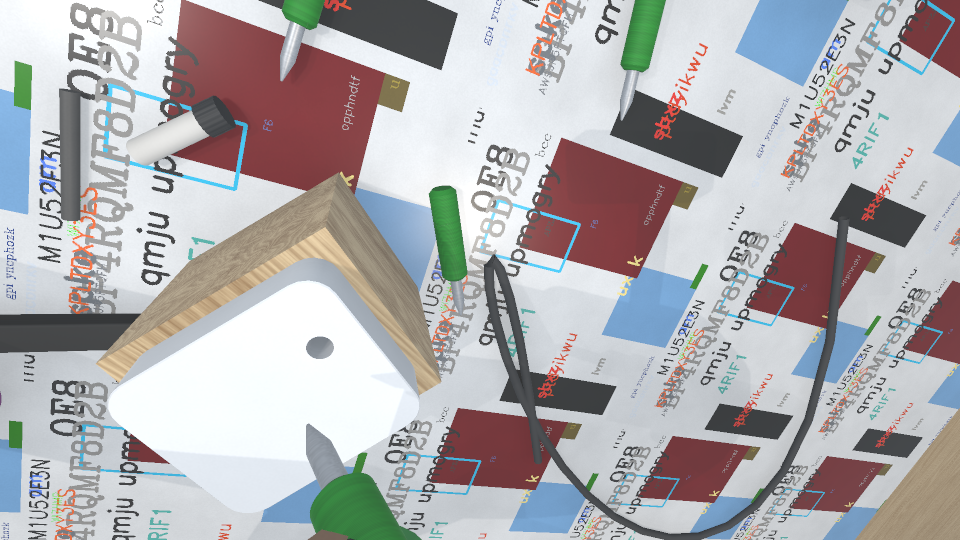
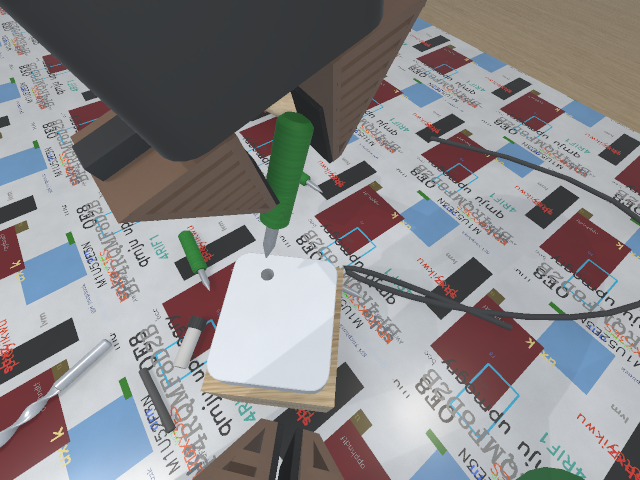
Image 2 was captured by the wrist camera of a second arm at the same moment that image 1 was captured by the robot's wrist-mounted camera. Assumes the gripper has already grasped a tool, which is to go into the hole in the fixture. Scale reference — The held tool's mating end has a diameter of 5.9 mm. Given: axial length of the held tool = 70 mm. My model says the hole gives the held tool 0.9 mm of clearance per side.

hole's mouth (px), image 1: (320, 347)
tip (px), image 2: (266, 257)
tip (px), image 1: (308, 425)
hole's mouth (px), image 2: (267, 274)
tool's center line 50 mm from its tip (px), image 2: (285, 168)
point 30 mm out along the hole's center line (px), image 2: (260, 248)
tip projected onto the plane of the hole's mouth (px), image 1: (318, 361)
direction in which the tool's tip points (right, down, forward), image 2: [-0.27, 0.72, 0.64]
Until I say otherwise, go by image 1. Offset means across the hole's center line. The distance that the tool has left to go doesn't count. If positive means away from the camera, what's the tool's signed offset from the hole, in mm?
+5 mm
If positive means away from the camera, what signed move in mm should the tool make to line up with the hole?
-5 mm
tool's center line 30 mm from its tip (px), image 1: (353, 521)
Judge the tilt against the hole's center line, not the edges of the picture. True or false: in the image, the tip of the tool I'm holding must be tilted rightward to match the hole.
True
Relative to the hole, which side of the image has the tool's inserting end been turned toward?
Left
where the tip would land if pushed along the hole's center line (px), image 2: (272, 279)
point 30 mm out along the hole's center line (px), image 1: (309, 417)
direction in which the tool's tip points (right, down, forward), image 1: [-0.57, -0.36, 0.74]
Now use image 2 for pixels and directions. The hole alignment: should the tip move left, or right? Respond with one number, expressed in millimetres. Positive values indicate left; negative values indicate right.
+2
